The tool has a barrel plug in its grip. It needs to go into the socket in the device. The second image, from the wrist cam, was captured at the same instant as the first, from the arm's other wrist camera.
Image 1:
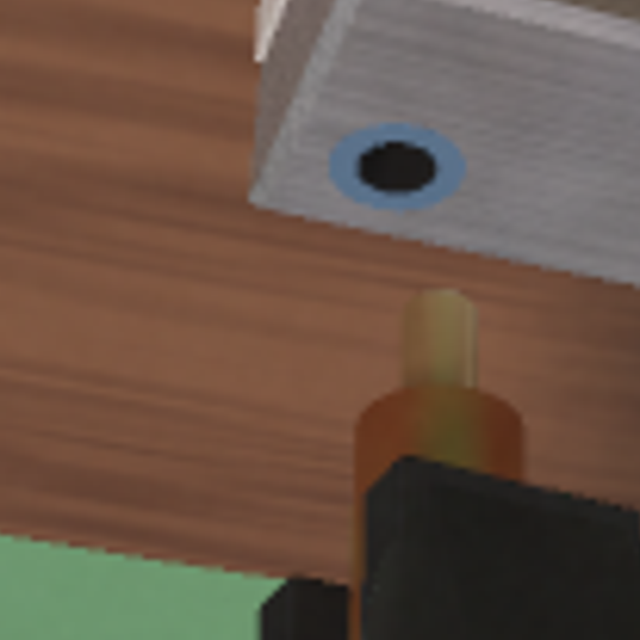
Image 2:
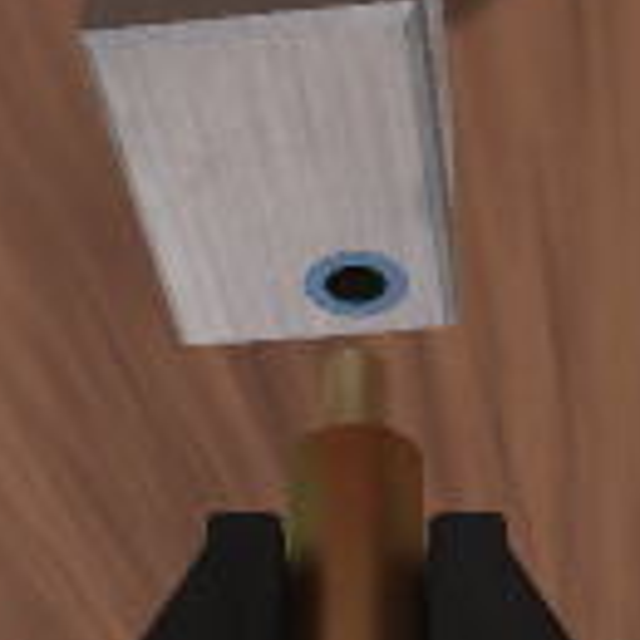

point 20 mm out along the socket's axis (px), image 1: x=392, y=385
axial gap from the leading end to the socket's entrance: 11.7 mm
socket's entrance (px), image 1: x=396, y=168
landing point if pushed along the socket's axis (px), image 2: x=356, y=260
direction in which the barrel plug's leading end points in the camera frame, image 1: [0.00, -0.71, 0.70]
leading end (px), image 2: x=356, y=359
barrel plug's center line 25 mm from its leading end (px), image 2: x=356, y=601
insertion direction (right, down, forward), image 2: [0.00, -0.71, 0.70]
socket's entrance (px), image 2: x=356, y=284
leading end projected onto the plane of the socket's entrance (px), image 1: x=440, y=181
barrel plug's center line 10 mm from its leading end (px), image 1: x=439, y=418
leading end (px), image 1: x=439, y=304
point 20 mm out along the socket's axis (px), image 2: x=356, y=456
